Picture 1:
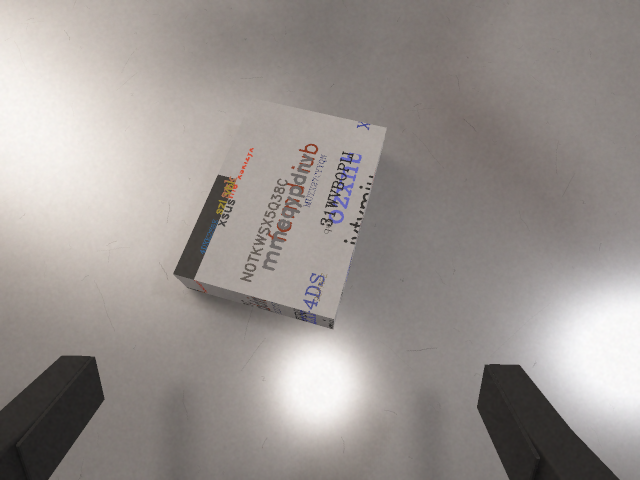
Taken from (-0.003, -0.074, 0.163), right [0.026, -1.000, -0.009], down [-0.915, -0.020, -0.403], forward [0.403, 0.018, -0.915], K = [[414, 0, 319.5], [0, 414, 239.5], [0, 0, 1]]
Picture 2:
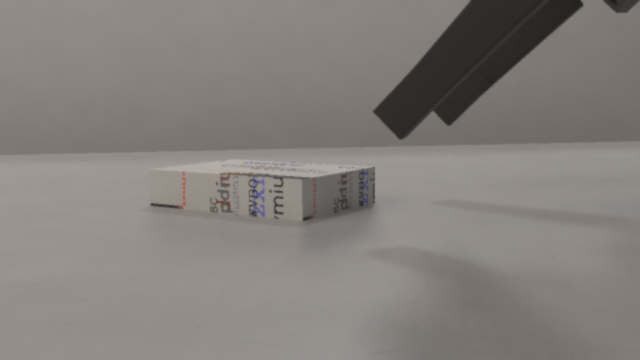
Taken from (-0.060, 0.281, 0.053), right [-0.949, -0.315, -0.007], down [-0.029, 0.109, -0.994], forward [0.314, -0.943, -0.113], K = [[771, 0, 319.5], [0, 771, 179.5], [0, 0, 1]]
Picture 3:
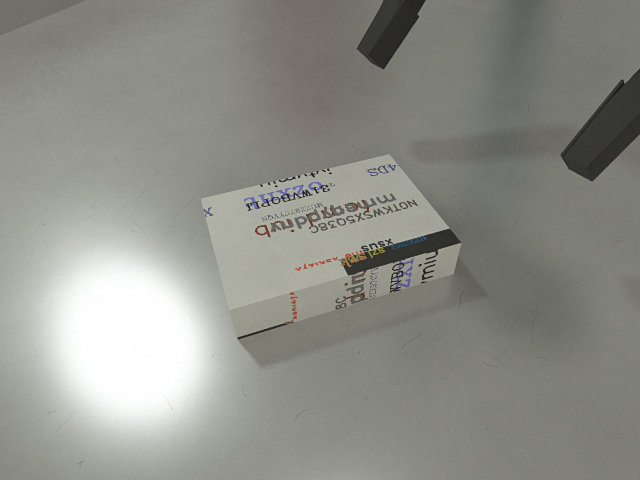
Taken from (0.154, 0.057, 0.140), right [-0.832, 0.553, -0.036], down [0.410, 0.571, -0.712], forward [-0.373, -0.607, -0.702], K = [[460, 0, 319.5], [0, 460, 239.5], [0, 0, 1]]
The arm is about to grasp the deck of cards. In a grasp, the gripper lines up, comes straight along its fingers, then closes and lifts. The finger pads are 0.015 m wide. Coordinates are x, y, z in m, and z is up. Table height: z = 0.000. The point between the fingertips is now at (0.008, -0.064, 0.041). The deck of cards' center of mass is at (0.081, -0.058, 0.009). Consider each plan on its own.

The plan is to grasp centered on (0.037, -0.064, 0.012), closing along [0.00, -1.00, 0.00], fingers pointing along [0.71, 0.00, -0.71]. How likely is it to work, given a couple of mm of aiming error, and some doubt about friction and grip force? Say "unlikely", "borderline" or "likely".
unlikely

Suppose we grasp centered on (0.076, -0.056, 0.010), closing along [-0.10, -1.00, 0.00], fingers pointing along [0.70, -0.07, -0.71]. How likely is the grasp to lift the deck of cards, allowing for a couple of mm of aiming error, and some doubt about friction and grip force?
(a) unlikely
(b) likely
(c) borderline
b

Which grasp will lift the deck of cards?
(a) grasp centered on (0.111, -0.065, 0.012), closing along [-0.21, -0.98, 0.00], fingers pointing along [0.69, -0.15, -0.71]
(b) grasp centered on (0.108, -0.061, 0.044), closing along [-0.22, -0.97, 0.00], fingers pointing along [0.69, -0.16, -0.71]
(a)

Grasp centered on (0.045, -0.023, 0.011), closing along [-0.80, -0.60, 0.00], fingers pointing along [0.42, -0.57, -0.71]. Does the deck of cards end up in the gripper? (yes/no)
no

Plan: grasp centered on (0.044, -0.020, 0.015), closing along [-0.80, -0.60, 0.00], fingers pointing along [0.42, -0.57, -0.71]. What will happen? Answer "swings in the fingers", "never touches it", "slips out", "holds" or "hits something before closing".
slips out

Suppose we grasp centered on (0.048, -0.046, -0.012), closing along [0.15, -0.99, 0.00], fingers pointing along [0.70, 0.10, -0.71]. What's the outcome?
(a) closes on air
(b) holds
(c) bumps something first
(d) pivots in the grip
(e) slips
c
